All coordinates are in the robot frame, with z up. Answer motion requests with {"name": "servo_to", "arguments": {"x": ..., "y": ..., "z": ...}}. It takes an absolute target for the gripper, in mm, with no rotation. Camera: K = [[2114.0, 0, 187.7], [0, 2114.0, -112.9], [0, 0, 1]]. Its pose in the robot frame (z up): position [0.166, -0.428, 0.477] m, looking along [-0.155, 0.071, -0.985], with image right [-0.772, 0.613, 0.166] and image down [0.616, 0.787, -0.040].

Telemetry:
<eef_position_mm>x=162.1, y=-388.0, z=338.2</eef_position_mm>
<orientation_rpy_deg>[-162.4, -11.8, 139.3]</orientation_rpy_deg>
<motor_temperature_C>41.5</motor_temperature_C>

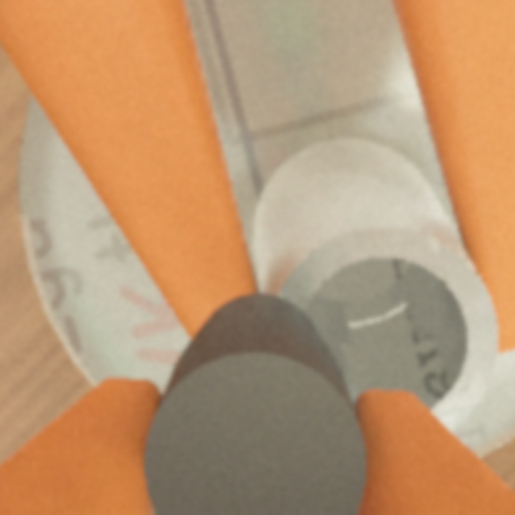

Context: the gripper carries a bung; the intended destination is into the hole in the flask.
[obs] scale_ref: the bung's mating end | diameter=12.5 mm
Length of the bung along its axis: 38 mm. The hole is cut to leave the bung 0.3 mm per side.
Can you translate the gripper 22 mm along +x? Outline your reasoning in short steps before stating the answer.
Now at x=162.1, y=-388.0, z=338.2
Move by x=22.0, y=0.0, z=0.0
x: 162.1 + 22.0 = 184.1
y: -388.0 + 0.0 = -388.0
z: 338.2 + 0.0 = 338.2
Answer: {"name": "servo_to", "arguments": {"x": 184.1, "y": -388.0, "z": 338.2}}
